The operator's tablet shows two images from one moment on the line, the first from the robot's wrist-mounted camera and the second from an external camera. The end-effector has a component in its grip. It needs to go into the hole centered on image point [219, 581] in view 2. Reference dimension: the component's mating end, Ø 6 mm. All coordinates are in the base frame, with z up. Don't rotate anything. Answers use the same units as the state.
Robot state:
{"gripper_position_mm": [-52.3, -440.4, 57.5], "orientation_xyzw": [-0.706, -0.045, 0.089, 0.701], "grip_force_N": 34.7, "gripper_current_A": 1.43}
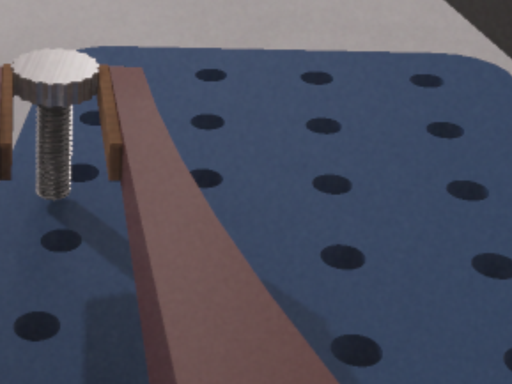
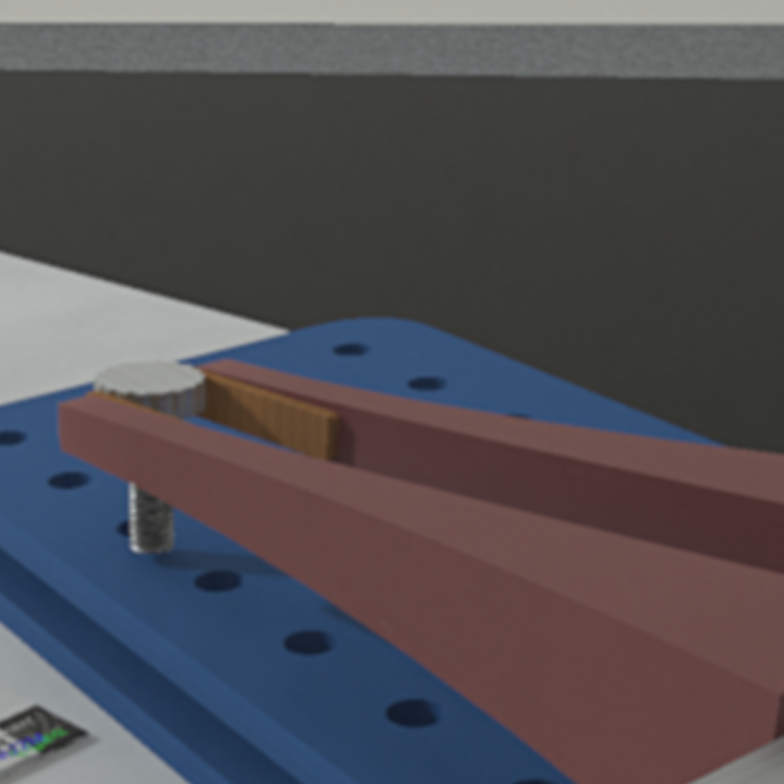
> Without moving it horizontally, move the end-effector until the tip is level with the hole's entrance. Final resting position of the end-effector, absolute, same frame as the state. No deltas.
[-52.3, -440.4, 56.0]
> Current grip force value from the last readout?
34.7 N
